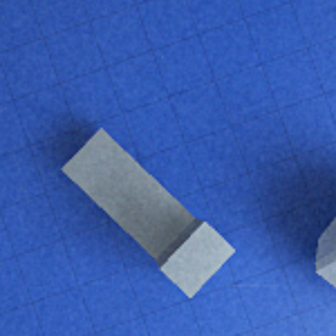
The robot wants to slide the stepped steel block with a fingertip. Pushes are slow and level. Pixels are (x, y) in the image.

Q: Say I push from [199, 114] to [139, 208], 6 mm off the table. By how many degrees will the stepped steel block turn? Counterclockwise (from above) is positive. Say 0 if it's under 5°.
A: 31
